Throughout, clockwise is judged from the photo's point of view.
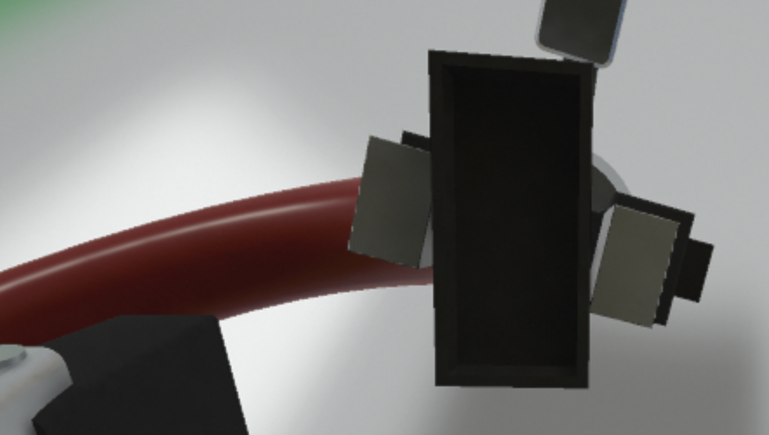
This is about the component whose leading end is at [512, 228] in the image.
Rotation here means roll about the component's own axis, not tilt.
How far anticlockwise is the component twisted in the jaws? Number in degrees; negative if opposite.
13

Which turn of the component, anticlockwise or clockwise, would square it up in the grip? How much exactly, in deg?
clockwise, 13°
